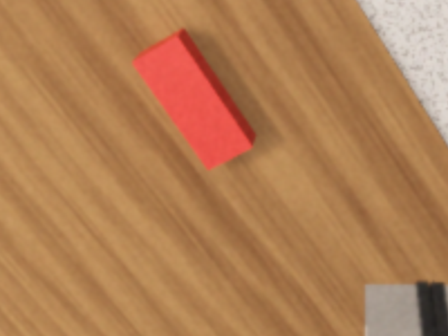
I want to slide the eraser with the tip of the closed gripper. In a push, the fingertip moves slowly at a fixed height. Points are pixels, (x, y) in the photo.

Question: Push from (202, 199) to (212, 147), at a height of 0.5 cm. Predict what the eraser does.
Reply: It slides, and turns counterclockwise by about 10° (seen from above).
